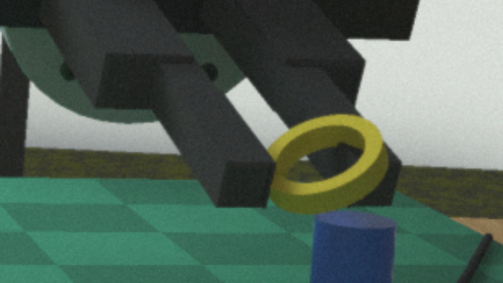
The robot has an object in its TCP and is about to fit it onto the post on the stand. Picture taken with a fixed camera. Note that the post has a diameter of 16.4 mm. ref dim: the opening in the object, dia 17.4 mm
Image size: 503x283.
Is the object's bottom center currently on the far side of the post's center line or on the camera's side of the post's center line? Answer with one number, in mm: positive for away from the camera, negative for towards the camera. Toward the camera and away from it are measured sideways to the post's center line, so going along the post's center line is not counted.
-17.5
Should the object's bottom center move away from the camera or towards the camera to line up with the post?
away
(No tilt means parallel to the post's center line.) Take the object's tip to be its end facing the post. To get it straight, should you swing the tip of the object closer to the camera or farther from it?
closer
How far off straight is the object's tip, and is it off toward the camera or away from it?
28°, away from the camera
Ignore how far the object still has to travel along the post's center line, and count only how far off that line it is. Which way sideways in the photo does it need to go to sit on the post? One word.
right
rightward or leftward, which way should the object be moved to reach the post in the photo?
rightward
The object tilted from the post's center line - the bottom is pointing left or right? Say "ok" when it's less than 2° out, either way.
right
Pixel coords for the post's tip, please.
[355, 219]
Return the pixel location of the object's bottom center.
[327, 174]
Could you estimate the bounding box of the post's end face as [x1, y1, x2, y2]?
[314, 210, 397, 228]
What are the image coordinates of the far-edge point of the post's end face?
[356, 211]
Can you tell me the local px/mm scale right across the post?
5.1
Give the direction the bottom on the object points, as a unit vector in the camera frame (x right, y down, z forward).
[0.28, 0.86, 0.42]
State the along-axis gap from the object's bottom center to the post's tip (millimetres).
11.4 mm
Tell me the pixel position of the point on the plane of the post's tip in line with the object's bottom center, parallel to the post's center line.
[323, 234]
